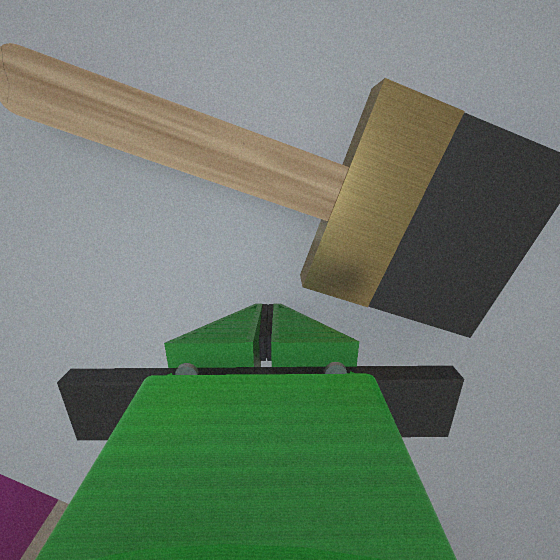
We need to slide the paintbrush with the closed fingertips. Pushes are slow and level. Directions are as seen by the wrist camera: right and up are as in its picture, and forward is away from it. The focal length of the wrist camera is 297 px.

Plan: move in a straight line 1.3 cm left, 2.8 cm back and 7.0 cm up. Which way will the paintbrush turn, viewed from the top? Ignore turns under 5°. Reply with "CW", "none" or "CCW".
CW
